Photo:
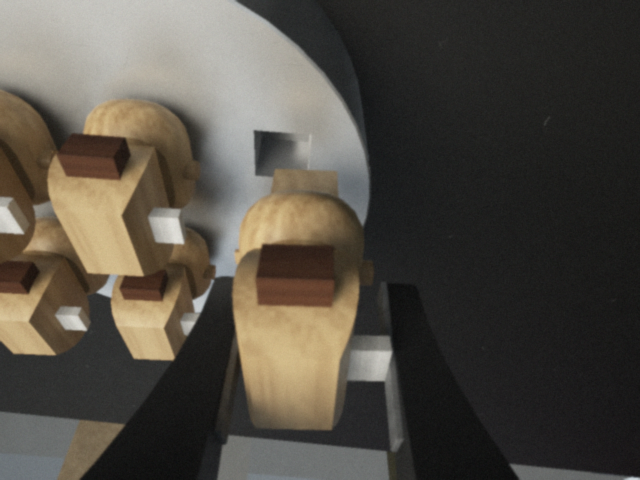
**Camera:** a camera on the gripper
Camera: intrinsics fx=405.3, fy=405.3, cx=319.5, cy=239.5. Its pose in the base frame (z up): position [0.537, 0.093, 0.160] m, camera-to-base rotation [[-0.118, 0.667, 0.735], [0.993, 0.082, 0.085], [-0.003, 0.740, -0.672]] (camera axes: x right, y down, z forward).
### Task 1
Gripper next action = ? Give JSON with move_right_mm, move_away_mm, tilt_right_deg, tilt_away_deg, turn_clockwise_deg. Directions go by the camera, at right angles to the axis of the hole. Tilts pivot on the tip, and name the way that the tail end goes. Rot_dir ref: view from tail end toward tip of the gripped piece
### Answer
{"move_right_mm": -8.3, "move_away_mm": -0.3, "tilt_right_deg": 1, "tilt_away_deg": 8, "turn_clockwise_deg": 3}

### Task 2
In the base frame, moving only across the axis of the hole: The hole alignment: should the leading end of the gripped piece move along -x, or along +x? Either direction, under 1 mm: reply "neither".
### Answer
neither

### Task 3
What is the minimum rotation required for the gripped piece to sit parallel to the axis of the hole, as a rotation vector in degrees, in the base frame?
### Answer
[-1, 8, 0]

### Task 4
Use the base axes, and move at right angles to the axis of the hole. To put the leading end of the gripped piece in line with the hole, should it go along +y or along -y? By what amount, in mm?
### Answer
8.3 mm -y

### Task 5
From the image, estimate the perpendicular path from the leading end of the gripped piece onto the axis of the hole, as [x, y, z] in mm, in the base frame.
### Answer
[-0.2, -8.3, 0.0]

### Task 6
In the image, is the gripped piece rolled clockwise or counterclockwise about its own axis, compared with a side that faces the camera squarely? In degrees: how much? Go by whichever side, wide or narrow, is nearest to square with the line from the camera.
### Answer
2° counterclockwise

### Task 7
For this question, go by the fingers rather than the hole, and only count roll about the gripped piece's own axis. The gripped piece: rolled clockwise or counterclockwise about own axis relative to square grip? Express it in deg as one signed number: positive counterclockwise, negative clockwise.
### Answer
0

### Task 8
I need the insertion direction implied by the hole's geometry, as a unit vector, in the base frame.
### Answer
[0.00, 0.00, -1.00]
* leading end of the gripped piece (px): (305, 194)
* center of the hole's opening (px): (282, 156)
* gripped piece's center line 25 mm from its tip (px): (302, 248)
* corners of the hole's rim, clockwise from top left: (253, 129), (311, 134), (307, 179), (255, 175)
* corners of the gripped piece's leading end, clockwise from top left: (276, 168), (335, 170), (332, 218), (278, 216)
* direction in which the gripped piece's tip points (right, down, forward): [0.01, -0.63, 0.77]
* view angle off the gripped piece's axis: 33°

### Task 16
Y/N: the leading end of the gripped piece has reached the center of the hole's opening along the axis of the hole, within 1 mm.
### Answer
no
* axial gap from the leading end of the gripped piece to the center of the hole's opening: 17.7 mm
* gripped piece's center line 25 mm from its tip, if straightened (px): (303, 258)
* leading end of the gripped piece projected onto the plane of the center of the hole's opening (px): (307, 159)
